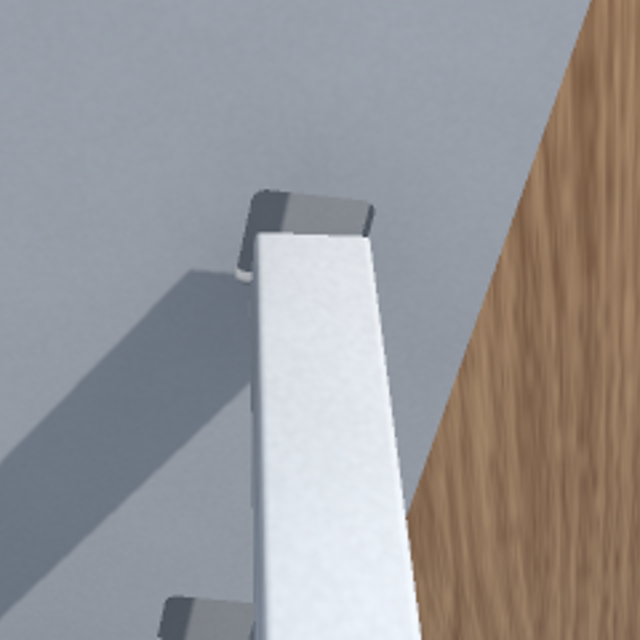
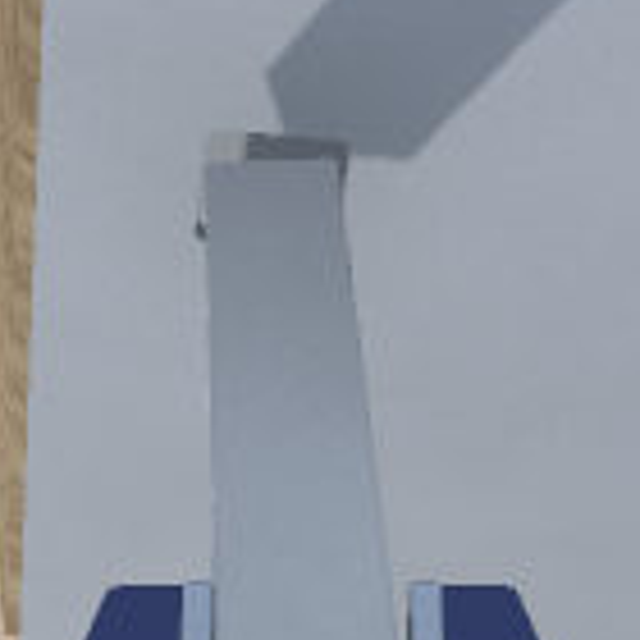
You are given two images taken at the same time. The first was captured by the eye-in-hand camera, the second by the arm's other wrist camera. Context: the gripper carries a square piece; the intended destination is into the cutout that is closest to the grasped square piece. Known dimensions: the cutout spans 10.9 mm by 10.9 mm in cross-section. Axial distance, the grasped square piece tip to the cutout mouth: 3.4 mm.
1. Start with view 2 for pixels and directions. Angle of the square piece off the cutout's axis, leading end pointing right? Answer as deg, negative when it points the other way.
-2.5
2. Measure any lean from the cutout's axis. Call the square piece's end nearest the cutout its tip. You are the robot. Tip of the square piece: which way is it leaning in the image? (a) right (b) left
b
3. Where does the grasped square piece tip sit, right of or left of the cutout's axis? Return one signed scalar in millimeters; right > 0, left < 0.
-0.1
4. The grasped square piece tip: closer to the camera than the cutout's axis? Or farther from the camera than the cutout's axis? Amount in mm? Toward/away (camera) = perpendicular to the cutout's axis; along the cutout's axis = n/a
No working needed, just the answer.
0.5 mm closer
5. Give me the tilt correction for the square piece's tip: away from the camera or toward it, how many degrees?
Toward the camera, 7.4°
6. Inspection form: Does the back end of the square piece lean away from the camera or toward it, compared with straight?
The back end leans 7.4° toward the camera.
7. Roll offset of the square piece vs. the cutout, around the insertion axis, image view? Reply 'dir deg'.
ccw 7.5
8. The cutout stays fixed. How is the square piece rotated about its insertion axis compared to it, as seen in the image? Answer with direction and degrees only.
counterclockwise 7.5 degrees
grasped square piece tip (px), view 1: (308, 273)
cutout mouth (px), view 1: (303, 244)
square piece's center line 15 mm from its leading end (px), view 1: (318, 425)
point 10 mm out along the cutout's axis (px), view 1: (316, 324)
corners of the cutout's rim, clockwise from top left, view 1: (253, 188), (377, 202), (351, 296), (233, 283)
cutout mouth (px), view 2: (272, 193)
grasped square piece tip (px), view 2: (271, 217)
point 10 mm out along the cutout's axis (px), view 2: (272, 282)
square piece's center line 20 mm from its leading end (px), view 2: (284, 383)
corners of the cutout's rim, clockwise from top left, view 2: (206, 127), (355, 142), (334, 254), (193, 241)
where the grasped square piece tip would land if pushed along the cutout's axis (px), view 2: (272, 188)
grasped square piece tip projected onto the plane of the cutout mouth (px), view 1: (304, 248)
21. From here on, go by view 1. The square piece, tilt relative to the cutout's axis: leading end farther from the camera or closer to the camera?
closer
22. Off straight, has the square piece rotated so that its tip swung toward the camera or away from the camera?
Toward the camera
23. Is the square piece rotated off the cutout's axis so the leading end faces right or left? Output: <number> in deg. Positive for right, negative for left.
4.0
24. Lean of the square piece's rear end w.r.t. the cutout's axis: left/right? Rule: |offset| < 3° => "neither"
left
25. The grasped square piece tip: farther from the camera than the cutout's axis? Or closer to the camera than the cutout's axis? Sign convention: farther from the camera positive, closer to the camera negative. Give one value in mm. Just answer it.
0.5
